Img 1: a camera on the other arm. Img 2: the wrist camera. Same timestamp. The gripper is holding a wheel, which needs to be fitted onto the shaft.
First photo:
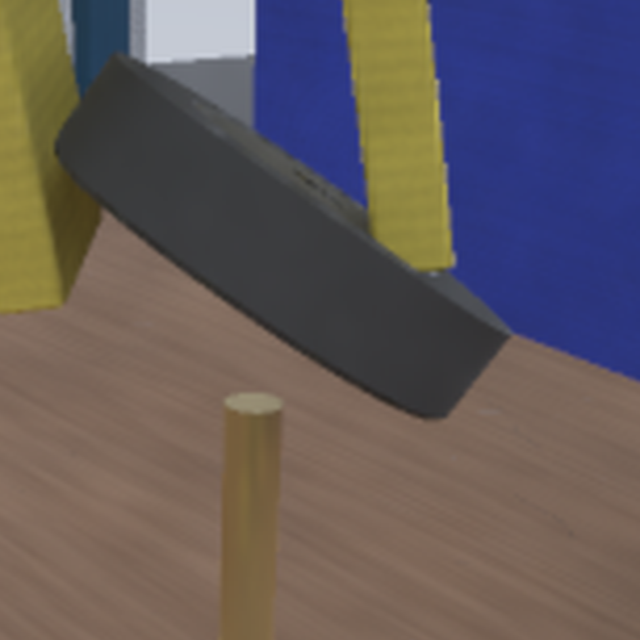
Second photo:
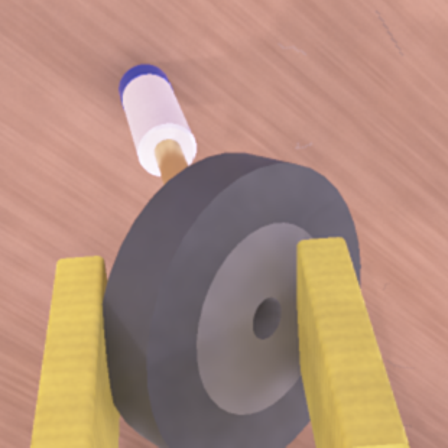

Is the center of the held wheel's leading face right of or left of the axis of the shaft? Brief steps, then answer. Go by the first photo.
Leading end at (250, 278), shaft at (253, 402)
Gap along the axis ≈ 13.5 mm
Pushed straight on, it lands at (246, 410)
Its miss has a component of 6.6 px left
Scale that way ≈ 10.22 px/mm
Offset = 6.6 / 10.22 = 0.6 mm
=> left

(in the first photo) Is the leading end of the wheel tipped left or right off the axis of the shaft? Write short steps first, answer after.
Leading end at (250, 278)
10 mm back along its center line: (312, 194)
If it were straight, that would be at (253, 176)
The difference has a component of 60.2 px right
At about 10.86 px/mm, that's 60.2 / 10.86 = 5.5 mm
Its rear end leans asin(5.5 / 10) = 33° that way, so its leading end points left
=> left

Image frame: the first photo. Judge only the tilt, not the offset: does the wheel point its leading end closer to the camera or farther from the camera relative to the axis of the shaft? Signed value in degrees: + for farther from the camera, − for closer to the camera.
-7

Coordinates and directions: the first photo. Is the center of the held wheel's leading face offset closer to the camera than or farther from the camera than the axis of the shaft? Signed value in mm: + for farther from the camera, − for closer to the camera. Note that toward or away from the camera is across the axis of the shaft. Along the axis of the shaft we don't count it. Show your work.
The first photo: leading end at (250, 278), shaft at (253, 402)
The second photo: leading end at (214, 296), shaft at (199, 236)
Let g be the gap along the axis, d the offset away from the first photo's camera, and s the offset to the right in the first photo
s ≈ -0.6 mm
In the first photo it looks 11.9 mm out along the axis: 0.94 g + 0.34 d = 11.9
In the second photo it looks 9.4 mm out along the axis: 0.56 g - 0.82 d + 0.13 s = 9.4
Solving: g = 13.5 mm, d = -2.3 mm
=> -2.3
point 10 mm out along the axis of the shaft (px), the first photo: (256, 306)
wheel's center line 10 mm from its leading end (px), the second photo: (263, 316)
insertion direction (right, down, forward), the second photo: [-0.17, -0.38, 0.91]
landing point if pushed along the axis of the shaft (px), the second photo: (197, 248)

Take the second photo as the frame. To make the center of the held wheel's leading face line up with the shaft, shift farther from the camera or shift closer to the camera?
closer

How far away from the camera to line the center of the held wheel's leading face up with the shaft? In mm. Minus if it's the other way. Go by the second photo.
-2.2
